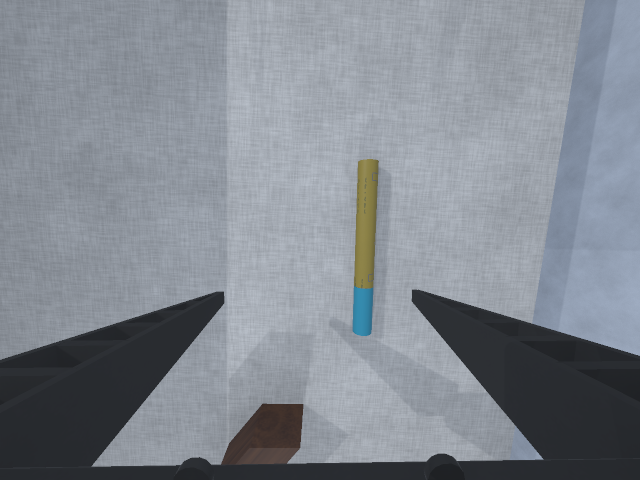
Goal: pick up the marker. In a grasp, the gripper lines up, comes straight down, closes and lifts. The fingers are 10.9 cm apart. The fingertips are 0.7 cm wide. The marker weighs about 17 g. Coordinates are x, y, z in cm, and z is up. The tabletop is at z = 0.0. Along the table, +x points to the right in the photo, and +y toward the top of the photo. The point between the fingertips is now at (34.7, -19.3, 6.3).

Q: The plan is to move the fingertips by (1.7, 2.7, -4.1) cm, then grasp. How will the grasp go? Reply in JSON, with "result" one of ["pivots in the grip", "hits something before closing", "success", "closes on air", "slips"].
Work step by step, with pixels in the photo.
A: Open fingertips: (268, 241) and (413, 240)
Their height above the table: 2.2 cm
Way in: clear.
Between the pads: nothing. They close 0.5 cm short of it.
Answer: {"result": "closes on air"}

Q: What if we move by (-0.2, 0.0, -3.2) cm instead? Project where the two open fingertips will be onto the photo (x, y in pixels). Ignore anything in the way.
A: (240, 280) and (390, 279)

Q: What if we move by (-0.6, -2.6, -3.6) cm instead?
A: (238, 312) and (382, 311)

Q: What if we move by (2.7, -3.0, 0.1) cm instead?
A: (271, 346) and (454, 344)

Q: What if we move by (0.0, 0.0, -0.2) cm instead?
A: (226, 295) and (410, 294)
